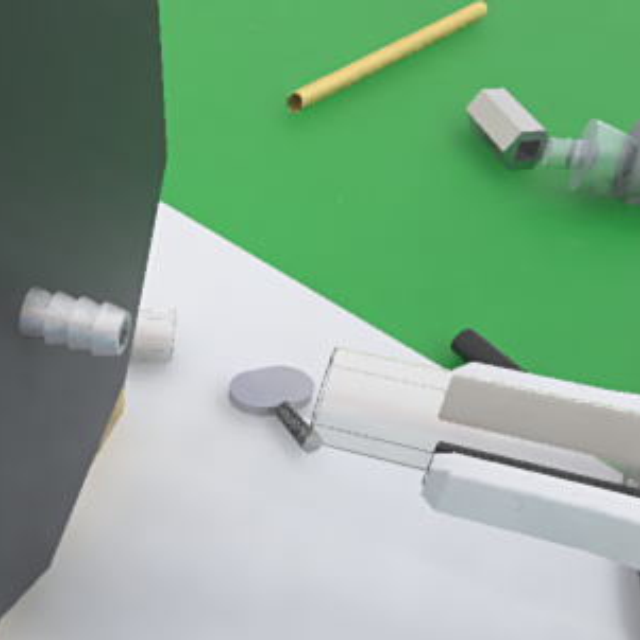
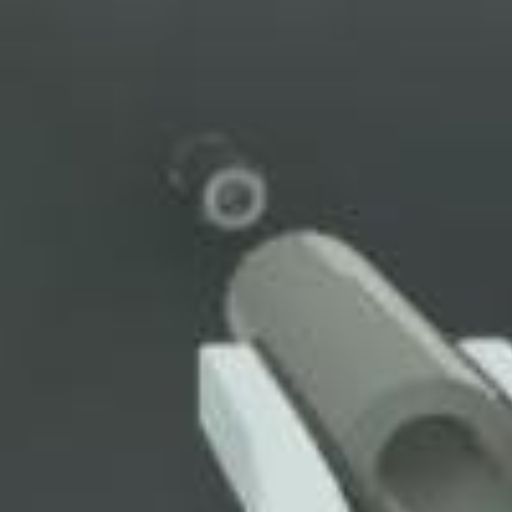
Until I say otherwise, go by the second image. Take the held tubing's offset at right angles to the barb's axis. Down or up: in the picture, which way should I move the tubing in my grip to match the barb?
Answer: up
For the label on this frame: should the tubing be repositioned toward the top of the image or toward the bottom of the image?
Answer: Top
